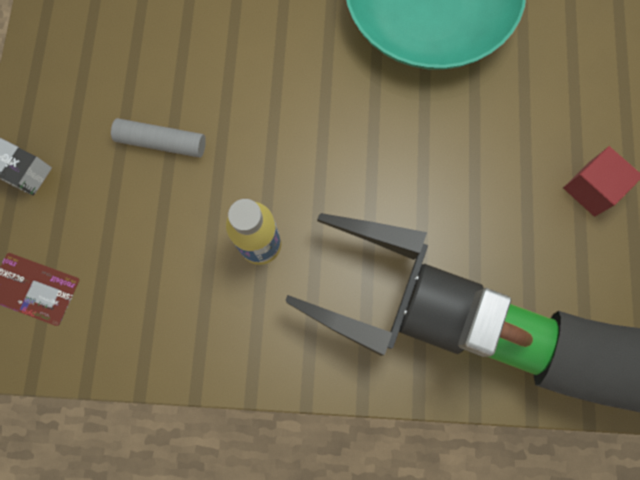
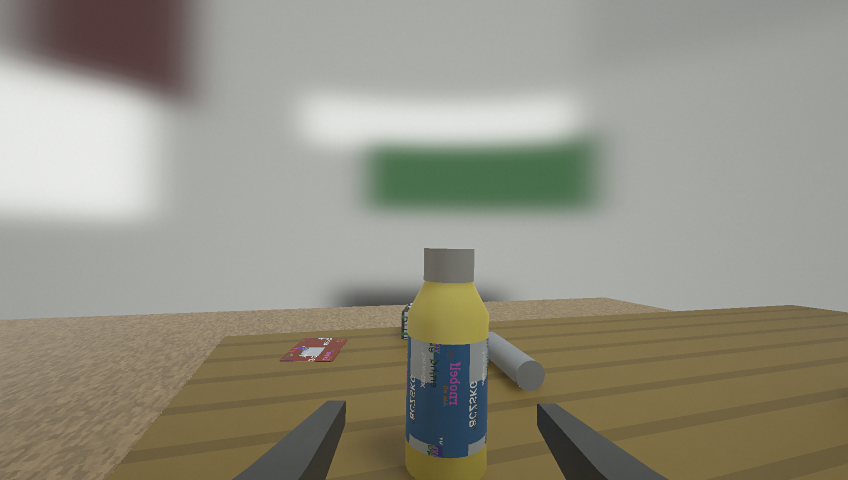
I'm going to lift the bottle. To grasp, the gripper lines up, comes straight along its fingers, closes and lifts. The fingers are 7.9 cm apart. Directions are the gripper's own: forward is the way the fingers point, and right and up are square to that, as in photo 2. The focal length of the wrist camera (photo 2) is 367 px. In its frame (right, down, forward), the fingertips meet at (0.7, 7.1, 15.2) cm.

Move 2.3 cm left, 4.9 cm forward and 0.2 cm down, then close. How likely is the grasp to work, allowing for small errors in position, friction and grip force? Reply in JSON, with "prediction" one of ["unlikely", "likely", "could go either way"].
{"prediction": "unlikely"}
